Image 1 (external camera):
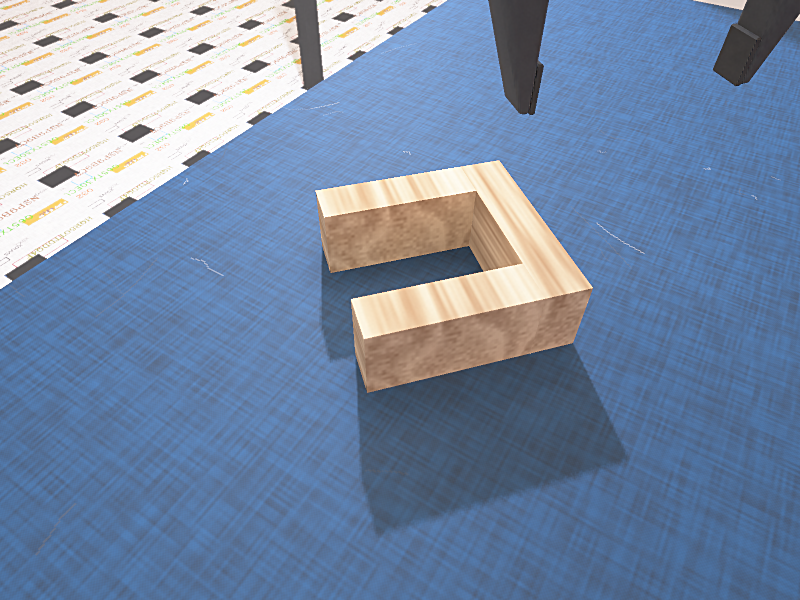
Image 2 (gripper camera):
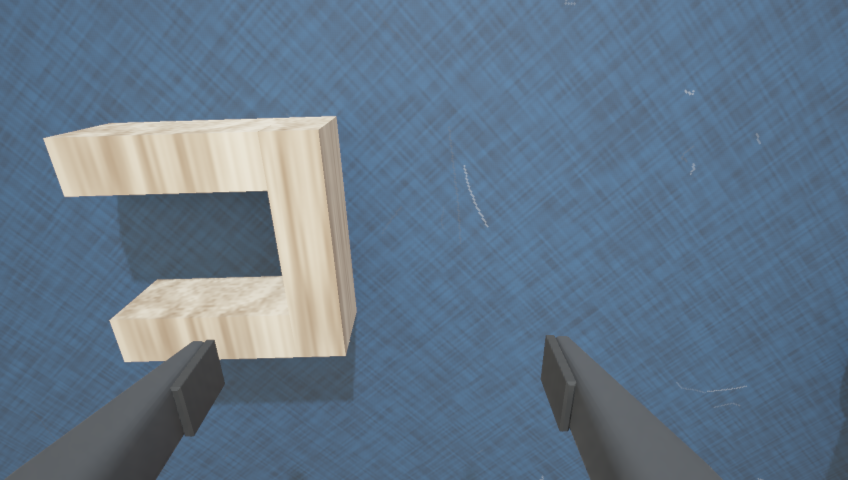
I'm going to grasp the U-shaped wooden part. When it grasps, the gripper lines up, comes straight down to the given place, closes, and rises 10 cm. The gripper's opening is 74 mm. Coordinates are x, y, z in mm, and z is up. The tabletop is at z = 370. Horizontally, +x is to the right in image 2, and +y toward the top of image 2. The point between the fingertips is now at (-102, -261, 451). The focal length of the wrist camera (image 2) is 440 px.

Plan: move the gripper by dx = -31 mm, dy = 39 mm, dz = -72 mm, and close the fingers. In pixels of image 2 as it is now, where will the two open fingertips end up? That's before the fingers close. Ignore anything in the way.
(198, 135) and (412, 132)

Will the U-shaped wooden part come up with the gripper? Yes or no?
No
